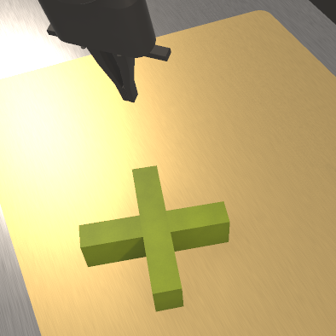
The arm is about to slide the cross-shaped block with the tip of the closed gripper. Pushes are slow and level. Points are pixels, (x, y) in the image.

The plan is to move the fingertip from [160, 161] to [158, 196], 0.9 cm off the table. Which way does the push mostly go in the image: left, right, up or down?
down

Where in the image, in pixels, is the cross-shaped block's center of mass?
[156, 233]

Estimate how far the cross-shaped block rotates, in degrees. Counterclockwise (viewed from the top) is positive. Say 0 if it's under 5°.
0
